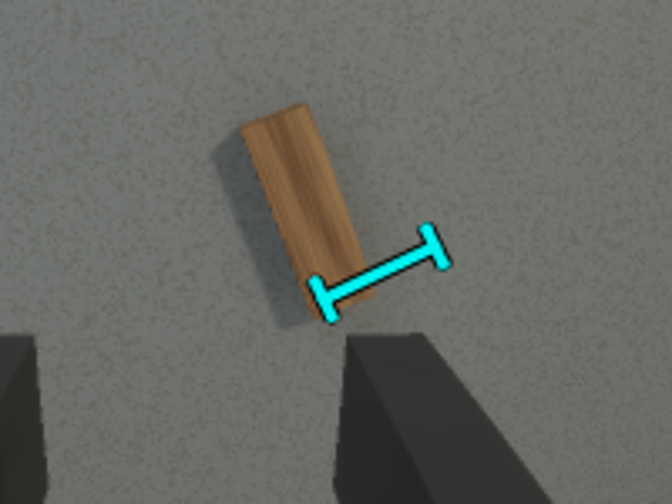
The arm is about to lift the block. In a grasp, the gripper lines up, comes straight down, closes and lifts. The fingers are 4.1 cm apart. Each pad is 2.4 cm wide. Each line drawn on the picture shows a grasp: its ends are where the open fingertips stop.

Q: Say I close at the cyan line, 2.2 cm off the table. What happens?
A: The fingers miss it, and close on air.
